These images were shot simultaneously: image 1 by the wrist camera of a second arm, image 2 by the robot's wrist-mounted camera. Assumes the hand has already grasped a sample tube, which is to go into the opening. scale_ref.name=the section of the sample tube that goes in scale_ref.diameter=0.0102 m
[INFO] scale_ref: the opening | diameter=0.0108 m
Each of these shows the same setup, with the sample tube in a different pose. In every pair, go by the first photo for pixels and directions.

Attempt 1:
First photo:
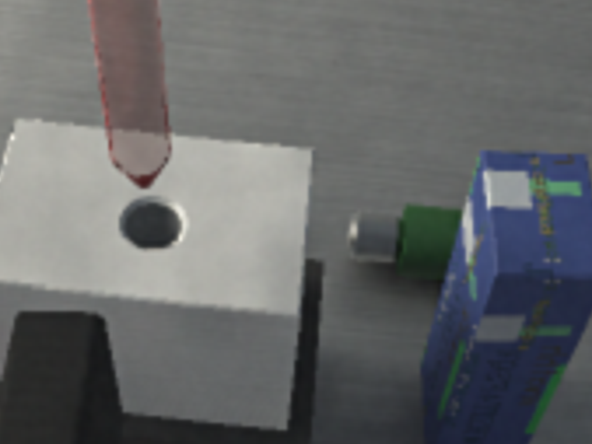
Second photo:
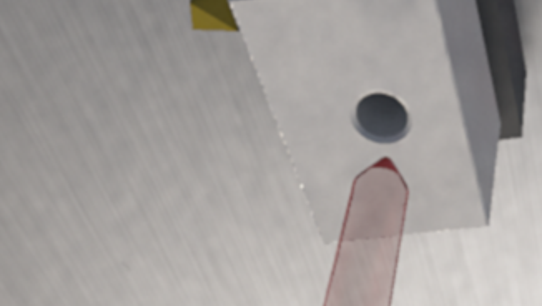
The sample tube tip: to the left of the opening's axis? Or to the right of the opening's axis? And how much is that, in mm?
left, 1 mm
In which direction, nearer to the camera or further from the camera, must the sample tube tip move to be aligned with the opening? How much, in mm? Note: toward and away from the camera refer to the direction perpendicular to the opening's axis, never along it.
further, 3 mm
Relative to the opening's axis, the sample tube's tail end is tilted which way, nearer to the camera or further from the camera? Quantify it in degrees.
nearer, 2 degrees
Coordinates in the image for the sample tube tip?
[144, 183]

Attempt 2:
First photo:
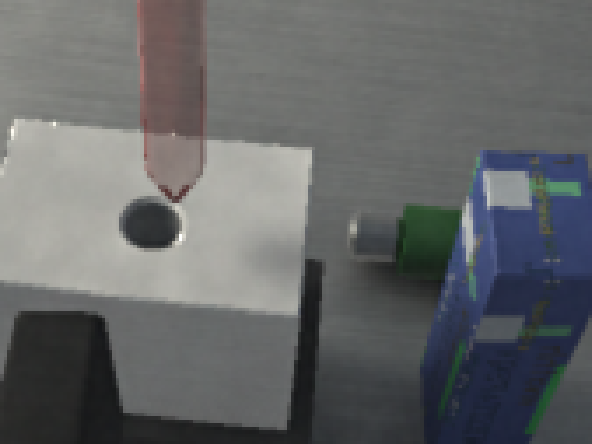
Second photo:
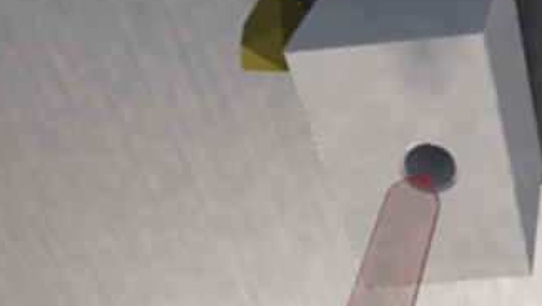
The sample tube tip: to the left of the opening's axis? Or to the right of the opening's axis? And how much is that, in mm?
right, 4 mm
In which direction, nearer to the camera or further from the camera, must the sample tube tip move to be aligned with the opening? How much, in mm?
further, 2 mm
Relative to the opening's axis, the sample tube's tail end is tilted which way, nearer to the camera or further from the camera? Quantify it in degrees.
0 degrees
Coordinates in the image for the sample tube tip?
[175, 197]

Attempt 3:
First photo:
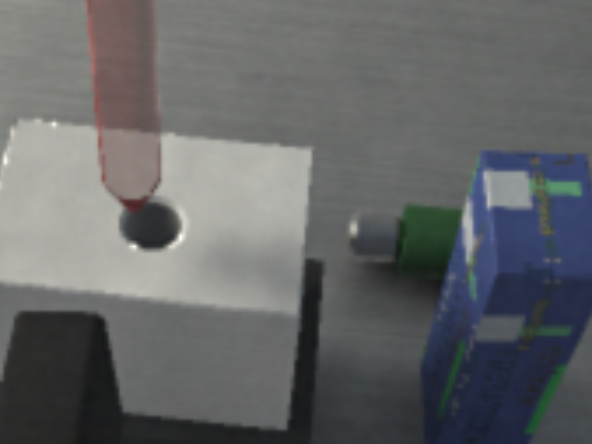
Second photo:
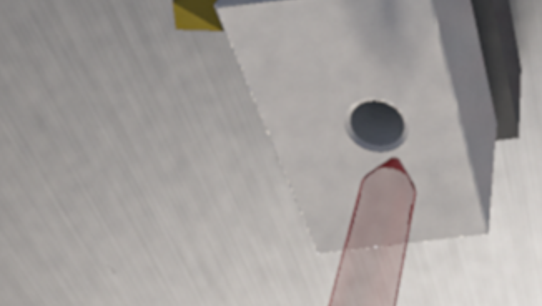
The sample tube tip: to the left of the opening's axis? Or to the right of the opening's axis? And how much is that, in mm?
left, 3 mm
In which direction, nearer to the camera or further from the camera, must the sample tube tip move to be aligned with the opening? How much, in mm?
further, 4 mm
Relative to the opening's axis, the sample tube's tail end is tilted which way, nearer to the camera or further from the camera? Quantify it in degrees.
0 degrees
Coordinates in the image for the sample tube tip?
[133, 208]

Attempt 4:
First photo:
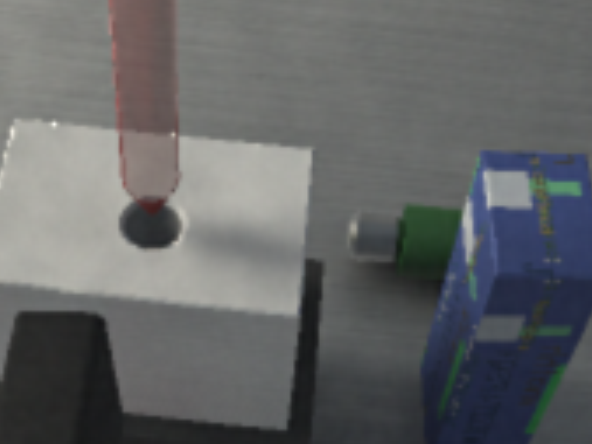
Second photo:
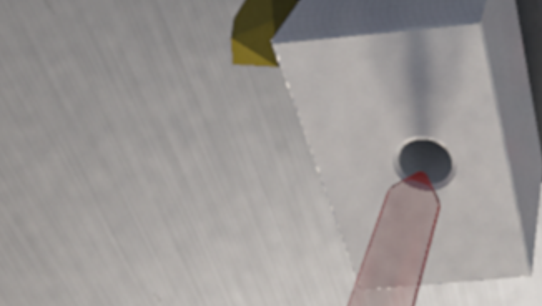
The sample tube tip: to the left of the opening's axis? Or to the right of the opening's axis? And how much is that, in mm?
0 mm
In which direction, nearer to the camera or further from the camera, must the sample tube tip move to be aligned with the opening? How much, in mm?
0 mm
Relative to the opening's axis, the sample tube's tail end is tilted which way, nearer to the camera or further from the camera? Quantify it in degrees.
0 degrees
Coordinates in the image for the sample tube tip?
[152, 209]

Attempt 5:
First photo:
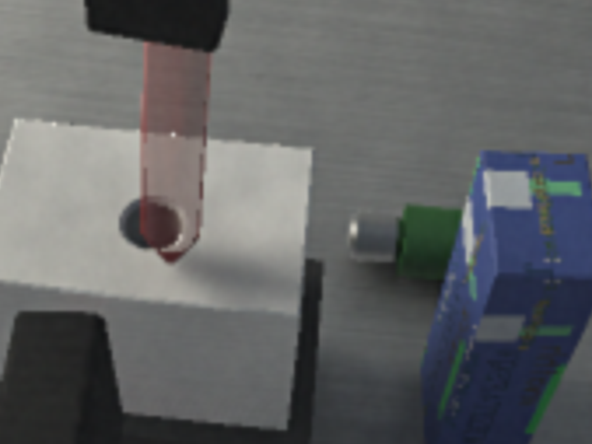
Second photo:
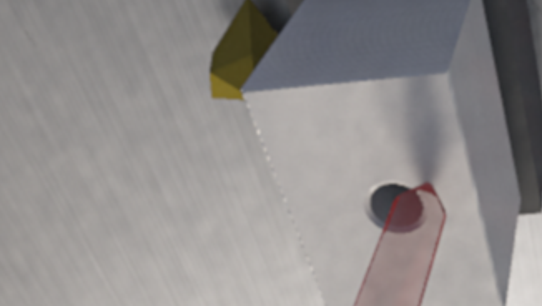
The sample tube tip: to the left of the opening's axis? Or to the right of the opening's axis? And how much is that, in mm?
right, 3 mm
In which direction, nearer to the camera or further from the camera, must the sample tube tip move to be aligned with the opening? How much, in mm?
further, 8 mm
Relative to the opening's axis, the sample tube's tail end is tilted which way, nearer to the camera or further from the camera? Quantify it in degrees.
0 degrees
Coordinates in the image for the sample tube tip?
[170, 258]

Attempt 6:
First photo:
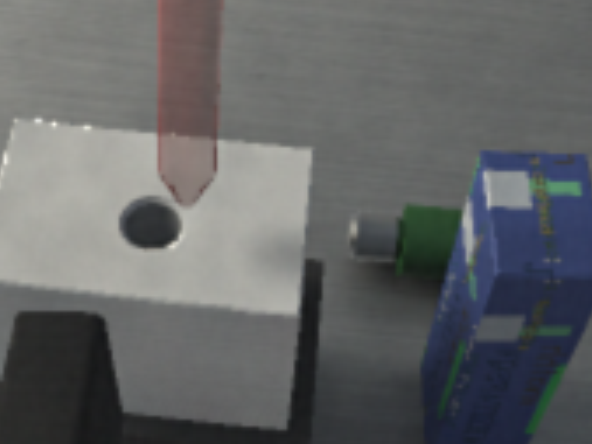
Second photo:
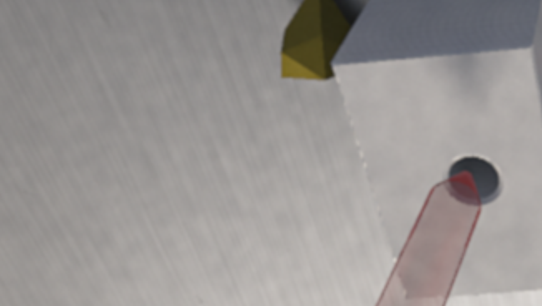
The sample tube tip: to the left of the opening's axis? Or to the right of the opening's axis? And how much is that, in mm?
right, 6 mm
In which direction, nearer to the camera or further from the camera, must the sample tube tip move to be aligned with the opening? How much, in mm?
further, 2 mm
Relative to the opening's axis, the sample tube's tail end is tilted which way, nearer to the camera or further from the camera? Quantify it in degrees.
further, 5 degrees
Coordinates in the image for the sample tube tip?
[186, 203]
